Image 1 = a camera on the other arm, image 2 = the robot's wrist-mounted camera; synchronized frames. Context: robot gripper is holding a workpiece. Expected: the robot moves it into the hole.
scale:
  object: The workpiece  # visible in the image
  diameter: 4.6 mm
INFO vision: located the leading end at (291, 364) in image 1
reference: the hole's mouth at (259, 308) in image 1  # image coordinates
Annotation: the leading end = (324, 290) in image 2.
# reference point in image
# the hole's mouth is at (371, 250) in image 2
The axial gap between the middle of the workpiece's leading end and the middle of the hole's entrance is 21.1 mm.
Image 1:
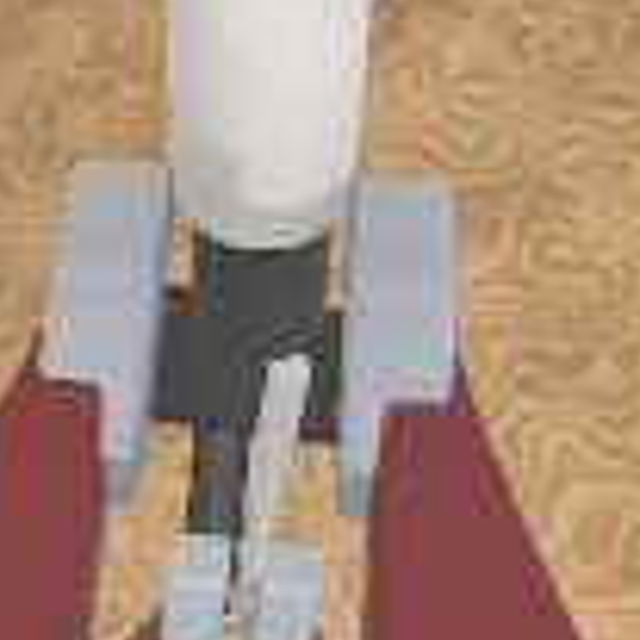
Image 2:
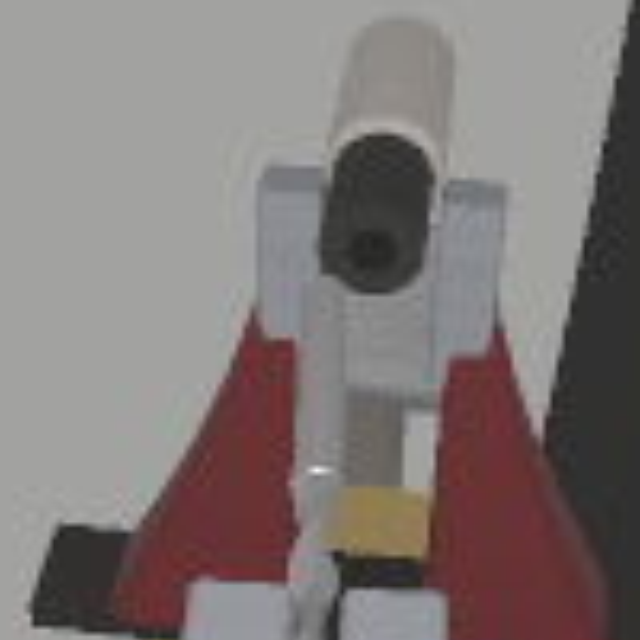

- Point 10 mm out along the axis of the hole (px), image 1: (257, 367)
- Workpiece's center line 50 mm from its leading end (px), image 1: (243, 584)
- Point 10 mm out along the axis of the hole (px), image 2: (363, 298)
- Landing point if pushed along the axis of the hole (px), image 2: (345, 187)
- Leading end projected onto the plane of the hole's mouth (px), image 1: (298, 243)
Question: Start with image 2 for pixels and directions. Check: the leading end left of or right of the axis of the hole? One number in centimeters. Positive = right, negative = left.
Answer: -0.4
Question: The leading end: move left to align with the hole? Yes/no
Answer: No
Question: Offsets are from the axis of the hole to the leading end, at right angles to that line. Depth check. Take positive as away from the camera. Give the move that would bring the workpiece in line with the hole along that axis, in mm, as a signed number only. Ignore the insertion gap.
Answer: +8
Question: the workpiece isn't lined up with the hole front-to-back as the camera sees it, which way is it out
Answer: forward, toward the camera
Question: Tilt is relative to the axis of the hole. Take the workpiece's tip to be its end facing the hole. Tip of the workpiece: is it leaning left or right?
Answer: Left.
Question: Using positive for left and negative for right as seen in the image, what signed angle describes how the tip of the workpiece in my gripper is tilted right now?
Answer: 5°
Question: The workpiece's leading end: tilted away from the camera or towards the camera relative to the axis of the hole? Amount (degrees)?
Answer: Towards, 2 degrees
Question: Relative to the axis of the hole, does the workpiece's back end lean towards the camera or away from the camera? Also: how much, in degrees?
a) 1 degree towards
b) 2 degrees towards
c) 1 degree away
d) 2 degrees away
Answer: d
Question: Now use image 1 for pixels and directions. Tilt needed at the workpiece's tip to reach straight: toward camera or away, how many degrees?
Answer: Toward, 3°
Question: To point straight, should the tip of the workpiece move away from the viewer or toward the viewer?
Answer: toward
